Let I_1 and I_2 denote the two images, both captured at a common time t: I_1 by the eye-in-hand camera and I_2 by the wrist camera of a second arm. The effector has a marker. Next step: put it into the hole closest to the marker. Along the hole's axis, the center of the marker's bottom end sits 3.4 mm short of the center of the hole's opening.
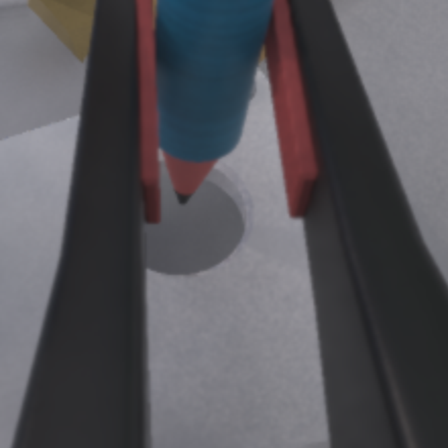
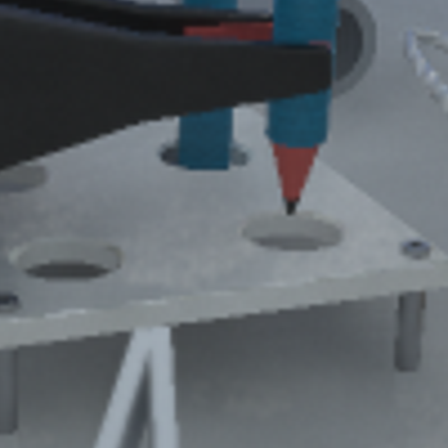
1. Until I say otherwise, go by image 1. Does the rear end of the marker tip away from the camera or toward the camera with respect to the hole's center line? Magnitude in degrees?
away, 1°
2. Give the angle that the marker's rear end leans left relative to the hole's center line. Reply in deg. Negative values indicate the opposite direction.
-5
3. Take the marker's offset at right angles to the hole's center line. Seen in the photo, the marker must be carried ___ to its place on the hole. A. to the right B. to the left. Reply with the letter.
B
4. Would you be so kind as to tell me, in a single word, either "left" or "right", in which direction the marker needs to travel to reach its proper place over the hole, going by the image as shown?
left
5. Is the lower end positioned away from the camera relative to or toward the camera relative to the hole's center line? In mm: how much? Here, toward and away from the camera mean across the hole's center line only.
toward, 1 mm
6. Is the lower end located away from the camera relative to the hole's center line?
no
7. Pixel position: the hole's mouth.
(177, 210)
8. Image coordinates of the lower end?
(182, 201)
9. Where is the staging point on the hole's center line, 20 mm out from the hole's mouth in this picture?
(177, 121)
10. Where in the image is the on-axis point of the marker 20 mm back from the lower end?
(197, 106)
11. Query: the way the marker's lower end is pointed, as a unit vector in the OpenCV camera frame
[-0.05, 0.64, 0.77]
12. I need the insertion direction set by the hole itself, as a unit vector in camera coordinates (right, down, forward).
[0.04, 0.63, 0.78]
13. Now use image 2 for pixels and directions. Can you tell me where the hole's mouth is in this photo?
(292, 229)
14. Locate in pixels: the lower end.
(290, 214)
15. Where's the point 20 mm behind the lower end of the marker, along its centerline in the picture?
(297, 119)
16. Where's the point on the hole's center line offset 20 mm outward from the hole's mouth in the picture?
(298, 131)
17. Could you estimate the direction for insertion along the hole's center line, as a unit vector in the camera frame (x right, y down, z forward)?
[-0.01, 0.93, 0.37]
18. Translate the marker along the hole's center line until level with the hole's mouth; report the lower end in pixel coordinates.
(289, 230)
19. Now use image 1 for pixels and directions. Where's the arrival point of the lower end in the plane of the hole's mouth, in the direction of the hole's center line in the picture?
(182, 214)
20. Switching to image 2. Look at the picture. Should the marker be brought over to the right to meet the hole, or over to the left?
right
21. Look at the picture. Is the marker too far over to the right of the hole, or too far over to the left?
left
